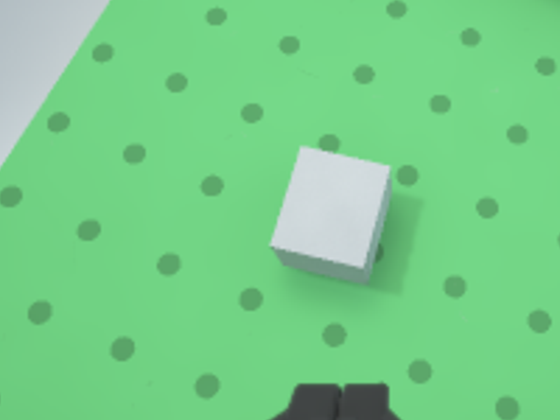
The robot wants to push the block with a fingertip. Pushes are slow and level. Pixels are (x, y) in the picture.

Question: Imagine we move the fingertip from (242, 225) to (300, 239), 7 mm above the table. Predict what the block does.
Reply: It slides, and turns counterclockwise by about 35° (seen from above).
